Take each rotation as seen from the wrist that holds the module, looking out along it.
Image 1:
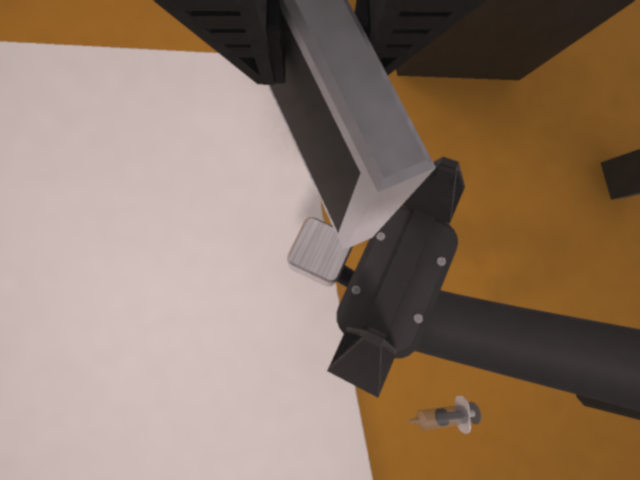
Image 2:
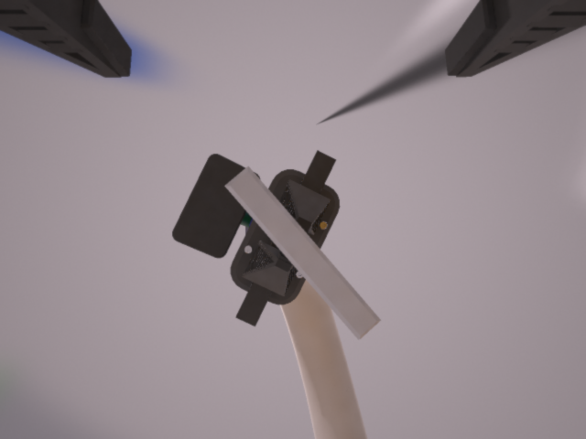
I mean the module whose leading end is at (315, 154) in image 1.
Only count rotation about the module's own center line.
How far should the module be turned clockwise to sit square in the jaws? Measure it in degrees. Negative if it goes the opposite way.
23
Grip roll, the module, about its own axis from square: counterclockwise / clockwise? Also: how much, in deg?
23° counterclockwise
